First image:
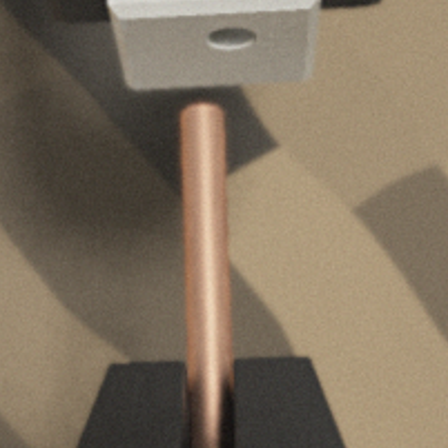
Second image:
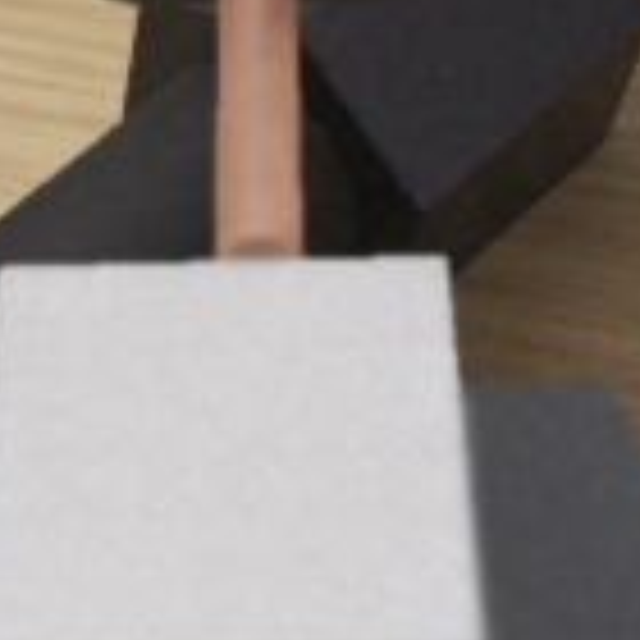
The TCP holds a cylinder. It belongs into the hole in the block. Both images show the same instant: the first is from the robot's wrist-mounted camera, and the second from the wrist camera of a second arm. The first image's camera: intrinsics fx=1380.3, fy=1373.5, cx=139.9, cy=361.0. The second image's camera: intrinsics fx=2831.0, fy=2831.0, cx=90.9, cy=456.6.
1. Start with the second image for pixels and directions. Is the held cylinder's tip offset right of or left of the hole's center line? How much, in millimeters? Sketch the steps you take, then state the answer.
Tip at (259, 264), hole at (193, 366)
Gap along the axis ≈ 7.3 mm
Pushed straight in, it lands at (259, 358)
Its miss has a component of 65.5 px right
Scale that way ≈ 22.1 px/mm
Offset = 65.5 / 22.1 = 3.0 mm
Answer: 3.0 mm right
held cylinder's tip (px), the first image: (202, 109)
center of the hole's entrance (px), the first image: (231, 38)
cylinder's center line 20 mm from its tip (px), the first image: (208, 314)
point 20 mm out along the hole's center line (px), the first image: (238, 238)
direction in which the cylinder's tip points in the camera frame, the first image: [-0.02, -0.98, 0.20]
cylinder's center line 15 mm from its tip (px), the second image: (258, 91)
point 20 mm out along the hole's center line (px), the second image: (199, 123)
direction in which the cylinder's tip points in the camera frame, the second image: [-0.04, 0.64, -0.77]
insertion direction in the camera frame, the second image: [-0.04, 0.64, -0.77]
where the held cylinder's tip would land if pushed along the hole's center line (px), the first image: (199, 38)
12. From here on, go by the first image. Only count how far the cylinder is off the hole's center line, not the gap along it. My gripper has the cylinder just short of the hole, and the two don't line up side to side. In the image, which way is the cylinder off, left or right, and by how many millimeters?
Left, 3.0 mm
